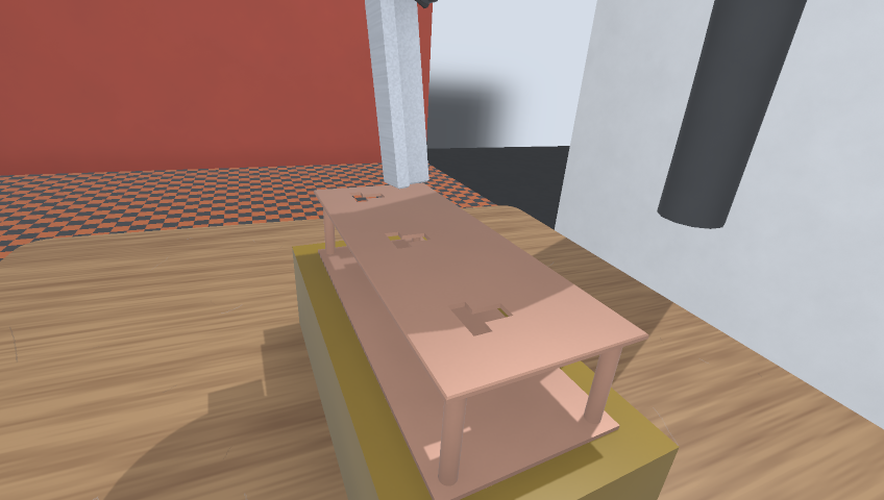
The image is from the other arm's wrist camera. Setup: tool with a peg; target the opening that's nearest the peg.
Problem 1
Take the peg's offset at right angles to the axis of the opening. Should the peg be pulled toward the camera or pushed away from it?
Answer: pushed

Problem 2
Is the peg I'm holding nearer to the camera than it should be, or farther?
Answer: It's nearer than it should be.

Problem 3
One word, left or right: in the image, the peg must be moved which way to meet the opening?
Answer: right

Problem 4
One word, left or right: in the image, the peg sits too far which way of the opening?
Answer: left

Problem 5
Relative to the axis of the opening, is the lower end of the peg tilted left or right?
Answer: Right

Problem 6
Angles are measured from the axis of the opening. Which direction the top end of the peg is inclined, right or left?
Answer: It is inclined to the left.

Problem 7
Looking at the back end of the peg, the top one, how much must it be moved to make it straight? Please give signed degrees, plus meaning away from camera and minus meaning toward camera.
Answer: -4°

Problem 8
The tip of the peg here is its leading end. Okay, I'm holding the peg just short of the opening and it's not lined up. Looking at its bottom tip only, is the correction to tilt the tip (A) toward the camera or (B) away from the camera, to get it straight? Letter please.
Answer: B

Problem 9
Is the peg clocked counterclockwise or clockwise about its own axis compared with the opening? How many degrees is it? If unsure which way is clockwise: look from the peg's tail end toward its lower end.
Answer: 2 degrees counterclockwise

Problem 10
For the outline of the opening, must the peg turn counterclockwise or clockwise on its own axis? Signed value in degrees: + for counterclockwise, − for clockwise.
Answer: -2

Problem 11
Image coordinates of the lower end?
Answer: (408, 183)

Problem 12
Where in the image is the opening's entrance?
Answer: (409, 238)

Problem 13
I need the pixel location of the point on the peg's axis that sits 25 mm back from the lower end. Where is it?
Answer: (402, 108)

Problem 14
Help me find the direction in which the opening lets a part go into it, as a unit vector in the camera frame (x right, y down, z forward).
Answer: [-0.06, 0.91, 0.41]

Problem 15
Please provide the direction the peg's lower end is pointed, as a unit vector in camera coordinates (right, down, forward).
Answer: [0.05, 0.93, 0.35]

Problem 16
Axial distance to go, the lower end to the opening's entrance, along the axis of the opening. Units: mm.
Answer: 21.8 mm

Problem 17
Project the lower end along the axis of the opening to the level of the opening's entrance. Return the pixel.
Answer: (407, 240)
